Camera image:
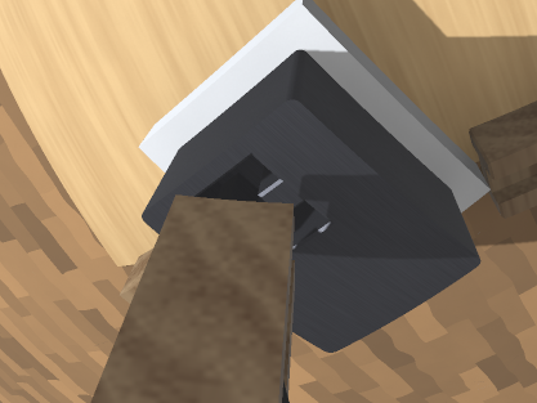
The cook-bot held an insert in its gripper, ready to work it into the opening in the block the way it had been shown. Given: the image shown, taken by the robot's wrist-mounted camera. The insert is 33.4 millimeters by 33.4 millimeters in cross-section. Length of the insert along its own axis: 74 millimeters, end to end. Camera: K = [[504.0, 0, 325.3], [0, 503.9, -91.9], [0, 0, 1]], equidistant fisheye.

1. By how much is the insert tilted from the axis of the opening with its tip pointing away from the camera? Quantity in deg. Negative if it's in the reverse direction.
-4
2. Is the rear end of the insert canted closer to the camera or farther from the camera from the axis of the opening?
farther
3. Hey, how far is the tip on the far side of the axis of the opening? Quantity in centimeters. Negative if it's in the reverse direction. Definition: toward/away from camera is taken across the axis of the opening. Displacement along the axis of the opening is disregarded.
-0.35
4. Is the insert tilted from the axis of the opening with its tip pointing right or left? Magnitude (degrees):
left, 1 degree
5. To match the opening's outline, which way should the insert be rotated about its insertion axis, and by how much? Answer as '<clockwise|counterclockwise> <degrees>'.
counterclockwise 44
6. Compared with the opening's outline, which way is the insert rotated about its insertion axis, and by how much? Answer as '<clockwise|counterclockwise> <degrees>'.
clockwise 44
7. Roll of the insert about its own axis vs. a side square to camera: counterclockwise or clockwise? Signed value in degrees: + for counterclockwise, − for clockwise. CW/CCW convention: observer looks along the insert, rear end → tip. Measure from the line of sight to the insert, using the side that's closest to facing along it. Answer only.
+12
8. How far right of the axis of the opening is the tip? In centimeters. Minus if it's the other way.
-0.32
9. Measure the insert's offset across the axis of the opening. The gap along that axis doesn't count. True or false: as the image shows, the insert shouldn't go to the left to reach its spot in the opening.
True
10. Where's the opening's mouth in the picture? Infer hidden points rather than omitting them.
[253, 219]
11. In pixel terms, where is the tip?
[238, 239]
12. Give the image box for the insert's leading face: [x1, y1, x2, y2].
[183, 196, 291, 275]
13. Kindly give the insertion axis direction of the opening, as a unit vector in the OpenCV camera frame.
[0.00, -0.03, 1.00]
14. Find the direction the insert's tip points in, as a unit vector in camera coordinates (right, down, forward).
[-0.01, -0.10, 1.00]
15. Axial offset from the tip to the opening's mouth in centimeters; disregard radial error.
1.62 cm
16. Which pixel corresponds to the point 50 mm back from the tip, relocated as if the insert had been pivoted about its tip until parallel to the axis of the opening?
[206, 366]
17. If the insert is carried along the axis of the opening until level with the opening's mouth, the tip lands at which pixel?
[245, 209]
